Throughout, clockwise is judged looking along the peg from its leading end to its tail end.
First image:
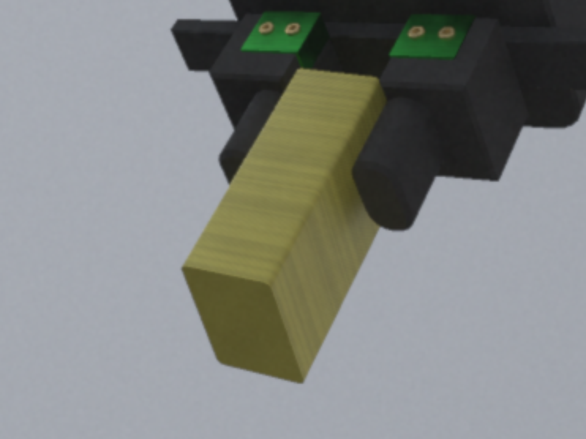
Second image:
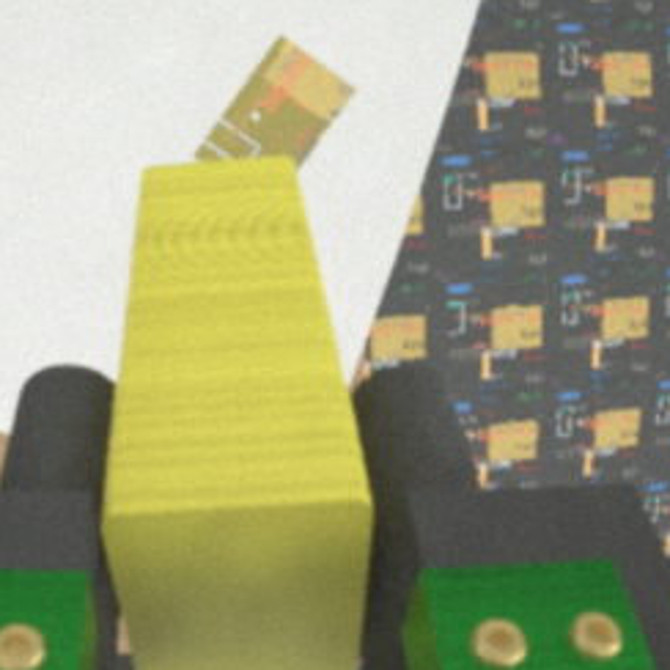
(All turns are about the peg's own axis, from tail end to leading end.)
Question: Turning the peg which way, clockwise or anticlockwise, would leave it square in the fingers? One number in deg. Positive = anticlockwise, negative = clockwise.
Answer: 5
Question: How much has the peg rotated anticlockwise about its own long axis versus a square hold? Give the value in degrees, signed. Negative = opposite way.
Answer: -5
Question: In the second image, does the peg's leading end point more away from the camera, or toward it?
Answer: Away
